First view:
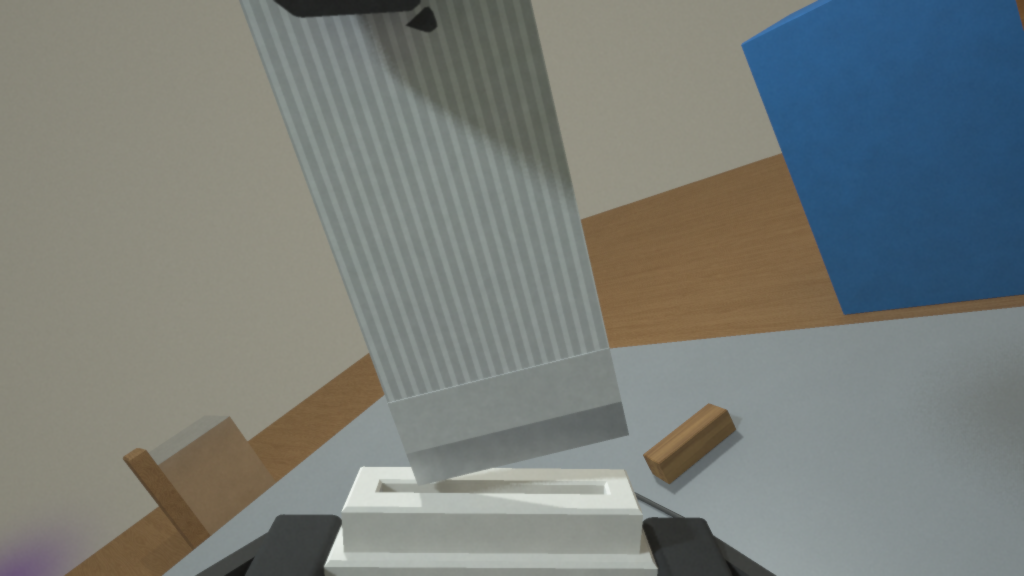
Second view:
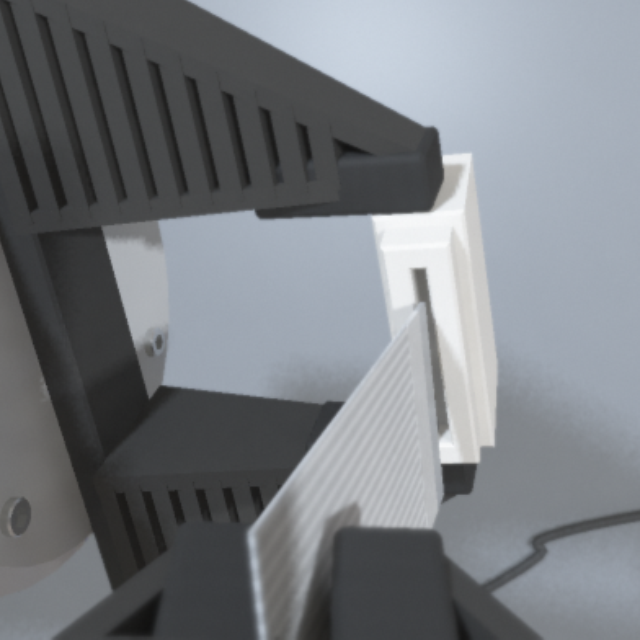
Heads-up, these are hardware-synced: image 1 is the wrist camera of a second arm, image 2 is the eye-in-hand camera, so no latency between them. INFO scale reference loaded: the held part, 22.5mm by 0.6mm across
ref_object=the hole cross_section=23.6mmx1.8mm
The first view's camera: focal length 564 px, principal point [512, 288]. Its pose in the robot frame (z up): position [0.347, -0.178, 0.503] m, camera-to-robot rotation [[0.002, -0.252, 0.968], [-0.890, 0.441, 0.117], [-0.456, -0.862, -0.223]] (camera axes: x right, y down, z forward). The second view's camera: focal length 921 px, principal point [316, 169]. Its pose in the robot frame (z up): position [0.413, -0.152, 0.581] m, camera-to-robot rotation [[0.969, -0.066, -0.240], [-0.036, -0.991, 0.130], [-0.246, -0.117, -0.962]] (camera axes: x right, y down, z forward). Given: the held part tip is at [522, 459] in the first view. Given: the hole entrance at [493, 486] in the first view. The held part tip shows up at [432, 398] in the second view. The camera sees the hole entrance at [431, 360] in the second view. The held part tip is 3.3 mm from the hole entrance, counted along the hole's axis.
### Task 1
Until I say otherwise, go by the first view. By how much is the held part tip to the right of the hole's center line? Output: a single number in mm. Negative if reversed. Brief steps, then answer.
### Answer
Tip at [522, 459], hole at [493, 486]
Gap along the axis ≈ 3.3 mm
Pushed straight in, it lands at [521, 486]
Its miss has a component of 27.8 px to the right
Scale that way ≈ 9.54 px/mm
Offset = 27.8 / 9.54 = 2.9 mm
So: 2.9
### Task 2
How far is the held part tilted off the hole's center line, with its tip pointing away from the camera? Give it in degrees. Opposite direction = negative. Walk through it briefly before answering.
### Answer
If it were straight, the held part would be seen about 59° from end-on
It's seen about 56° from end-on
Its tail end leans 59 - 56 = 3° nearer to the camera, so its tip points further from the camera
So: 3
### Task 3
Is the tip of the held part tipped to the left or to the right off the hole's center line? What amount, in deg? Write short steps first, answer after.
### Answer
Tip at [522, 459]
30 mm back along its center line: [438, 174]
If it were straight, that would be at [532, 162]
The difference has a component of 93.0 px to the left
At about 11.26 px/mm, that's 93.0 / 11.26 = 8.3 mm
Its tail end leans asin(8.3 / 30) = 16° that way, so its tip points to the right
So: 16° right
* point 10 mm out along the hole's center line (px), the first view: [495, 399]
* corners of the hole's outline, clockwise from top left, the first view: [381, 480], [604, 482], [607, 492], [378, 490]
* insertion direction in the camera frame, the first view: [-0.02, 0.97, 0.25]
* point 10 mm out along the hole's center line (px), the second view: [423, 413]
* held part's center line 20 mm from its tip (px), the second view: [395, 472]
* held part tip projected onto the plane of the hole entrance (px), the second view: [434, 382]
